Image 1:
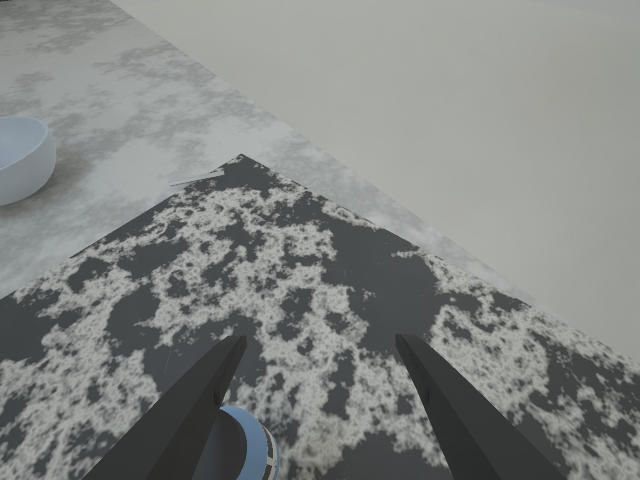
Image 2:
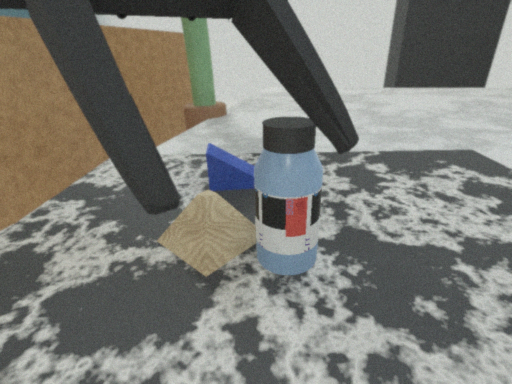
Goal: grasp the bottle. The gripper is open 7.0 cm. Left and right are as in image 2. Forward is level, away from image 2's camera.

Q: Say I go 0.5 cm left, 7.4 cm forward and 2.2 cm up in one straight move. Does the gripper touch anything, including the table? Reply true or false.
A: false
